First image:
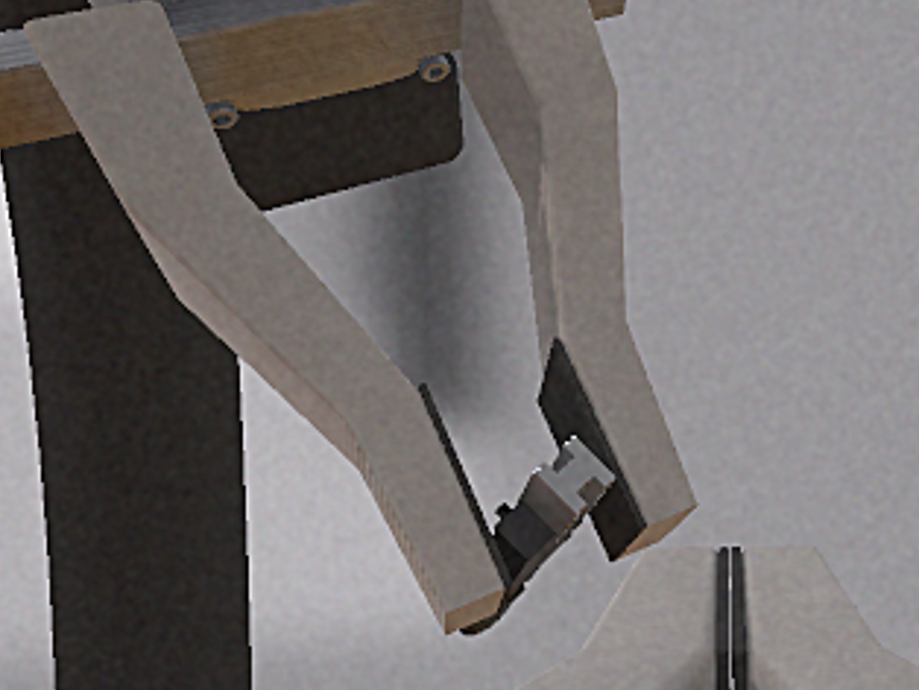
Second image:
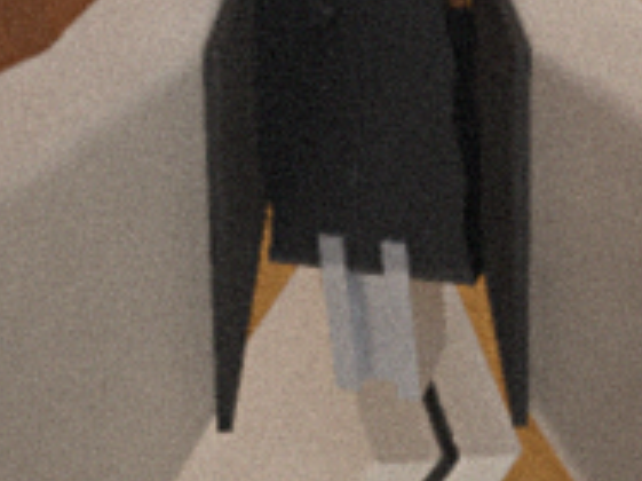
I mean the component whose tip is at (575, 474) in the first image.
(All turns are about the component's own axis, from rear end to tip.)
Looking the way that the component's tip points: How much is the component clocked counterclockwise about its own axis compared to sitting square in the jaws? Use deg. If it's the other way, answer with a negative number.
-21
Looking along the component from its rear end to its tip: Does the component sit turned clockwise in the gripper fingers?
Yes
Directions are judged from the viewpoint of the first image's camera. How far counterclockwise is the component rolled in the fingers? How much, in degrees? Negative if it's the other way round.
+21
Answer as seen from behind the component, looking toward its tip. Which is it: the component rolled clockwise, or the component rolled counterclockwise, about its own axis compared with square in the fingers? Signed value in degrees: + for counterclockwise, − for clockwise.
-21
